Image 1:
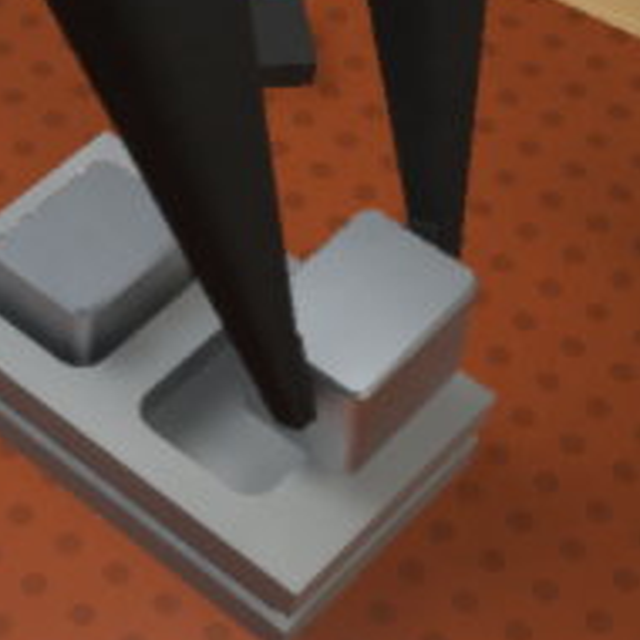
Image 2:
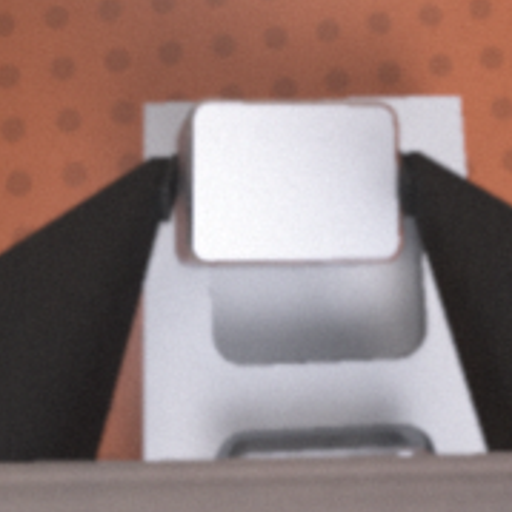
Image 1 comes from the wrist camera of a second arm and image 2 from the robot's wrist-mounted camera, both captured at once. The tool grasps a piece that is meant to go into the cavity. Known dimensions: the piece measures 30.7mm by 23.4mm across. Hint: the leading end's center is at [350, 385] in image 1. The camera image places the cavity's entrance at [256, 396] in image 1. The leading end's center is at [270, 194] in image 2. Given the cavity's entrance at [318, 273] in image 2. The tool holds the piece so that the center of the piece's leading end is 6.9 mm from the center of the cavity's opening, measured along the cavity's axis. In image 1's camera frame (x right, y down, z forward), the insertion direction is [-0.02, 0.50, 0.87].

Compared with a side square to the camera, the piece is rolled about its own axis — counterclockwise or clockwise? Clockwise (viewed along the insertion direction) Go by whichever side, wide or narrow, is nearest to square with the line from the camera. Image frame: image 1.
clockwise
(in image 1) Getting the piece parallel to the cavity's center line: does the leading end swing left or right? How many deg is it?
left, 4.7°
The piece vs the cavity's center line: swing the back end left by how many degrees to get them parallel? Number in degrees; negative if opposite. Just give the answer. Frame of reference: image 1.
-4.7
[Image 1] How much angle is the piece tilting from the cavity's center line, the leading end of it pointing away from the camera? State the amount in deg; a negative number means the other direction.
4.7
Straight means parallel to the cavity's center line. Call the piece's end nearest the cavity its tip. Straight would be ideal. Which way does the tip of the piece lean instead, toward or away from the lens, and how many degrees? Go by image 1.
Away from the lens, 4.7°
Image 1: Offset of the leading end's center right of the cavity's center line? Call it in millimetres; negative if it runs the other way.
14.8
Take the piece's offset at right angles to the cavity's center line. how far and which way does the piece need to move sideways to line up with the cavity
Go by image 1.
14.8 mm left
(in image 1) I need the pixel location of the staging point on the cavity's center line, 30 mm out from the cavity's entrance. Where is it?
[282, 278]
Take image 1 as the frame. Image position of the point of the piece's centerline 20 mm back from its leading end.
[361, 312]
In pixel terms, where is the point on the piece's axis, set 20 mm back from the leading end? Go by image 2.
[292, 183]
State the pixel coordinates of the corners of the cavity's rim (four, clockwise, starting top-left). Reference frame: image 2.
[209, 192], [418, 185], [430, 358], [212, 367]
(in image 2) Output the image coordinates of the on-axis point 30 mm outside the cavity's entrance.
[338, 264]
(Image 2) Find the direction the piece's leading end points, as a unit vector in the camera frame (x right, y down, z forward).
[-0.18, 0.23, 0.96]
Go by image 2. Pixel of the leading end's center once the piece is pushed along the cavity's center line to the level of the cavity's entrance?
[268, 199]
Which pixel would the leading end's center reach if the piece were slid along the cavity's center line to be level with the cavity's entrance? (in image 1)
[343, 410]
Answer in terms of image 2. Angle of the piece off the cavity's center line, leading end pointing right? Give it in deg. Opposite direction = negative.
-6.4
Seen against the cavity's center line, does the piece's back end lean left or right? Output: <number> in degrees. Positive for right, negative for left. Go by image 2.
6.4
